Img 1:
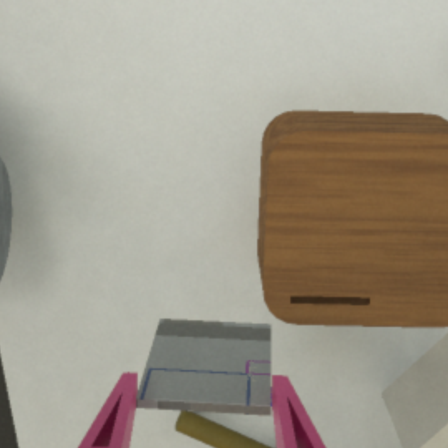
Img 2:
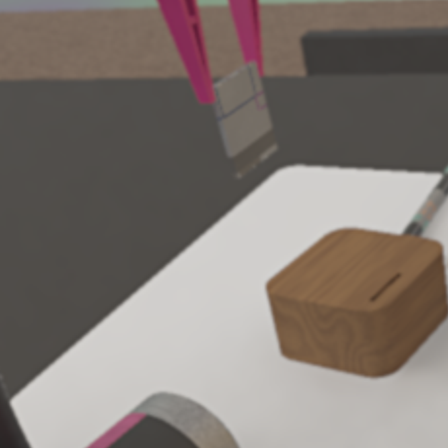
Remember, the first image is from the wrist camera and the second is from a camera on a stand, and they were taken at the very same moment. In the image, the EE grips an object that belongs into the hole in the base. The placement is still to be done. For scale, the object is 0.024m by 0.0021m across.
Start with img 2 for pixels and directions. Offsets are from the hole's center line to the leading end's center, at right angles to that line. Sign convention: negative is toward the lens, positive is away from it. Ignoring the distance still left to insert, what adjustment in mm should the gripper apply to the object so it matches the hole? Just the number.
14.5
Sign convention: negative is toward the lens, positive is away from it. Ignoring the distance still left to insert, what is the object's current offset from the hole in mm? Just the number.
-14.5
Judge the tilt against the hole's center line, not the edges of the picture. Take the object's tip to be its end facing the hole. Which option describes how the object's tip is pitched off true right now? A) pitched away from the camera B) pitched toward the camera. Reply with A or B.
A
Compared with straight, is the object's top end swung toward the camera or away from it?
The top end is swung toward the camera.
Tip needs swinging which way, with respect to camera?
Toward the camera.
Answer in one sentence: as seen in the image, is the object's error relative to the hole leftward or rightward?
Its error is leftward.
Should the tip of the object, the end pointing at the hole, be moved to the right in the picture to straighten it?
No
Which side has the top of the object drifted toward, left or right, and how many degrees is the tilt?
Left, 2°
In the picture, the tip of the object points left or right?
right
